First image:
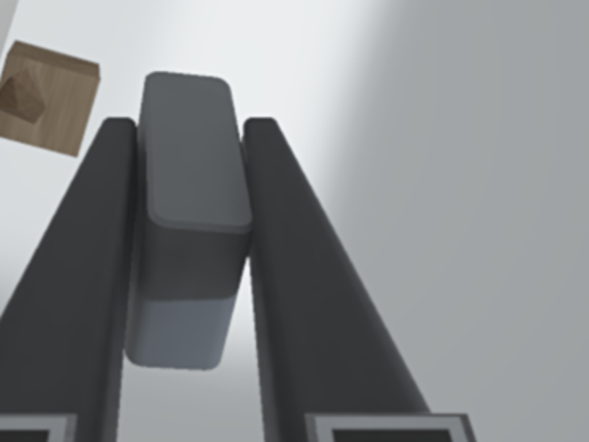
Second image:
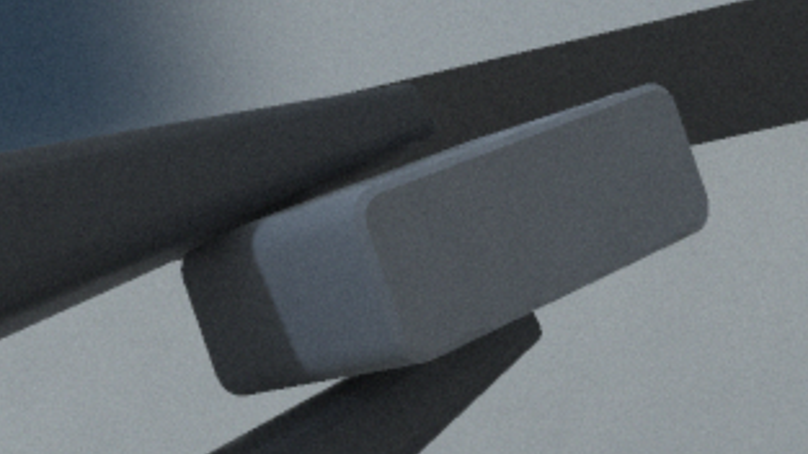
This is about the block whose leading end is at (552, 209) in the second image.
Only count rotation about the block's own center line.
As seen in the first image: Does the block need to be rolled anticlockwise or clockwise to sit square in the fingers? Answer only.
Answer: Clockwise
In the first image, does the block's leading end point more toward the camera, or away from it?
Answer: Away
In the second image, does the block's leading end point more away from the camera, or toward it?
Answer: Toward
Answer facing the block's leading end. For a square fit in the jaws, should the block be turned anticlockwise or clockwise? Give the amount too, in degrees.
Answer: 3.3 degrees anticlockwise
